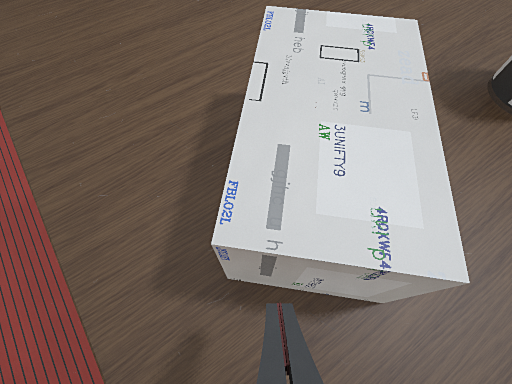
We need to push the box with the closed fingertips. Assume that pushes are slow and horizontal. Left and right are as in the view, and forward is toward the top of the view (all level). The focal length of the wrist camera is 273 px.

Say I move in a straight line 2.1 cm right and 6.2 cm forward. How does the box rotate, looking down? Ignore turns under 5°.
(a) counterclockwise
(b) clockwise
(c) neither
c

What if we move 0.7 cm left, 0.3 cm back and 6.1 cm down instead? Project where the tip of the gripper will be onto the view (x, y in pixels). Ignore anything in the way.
[259, 320]

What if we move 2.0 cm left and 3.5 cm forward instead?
[232, 224]
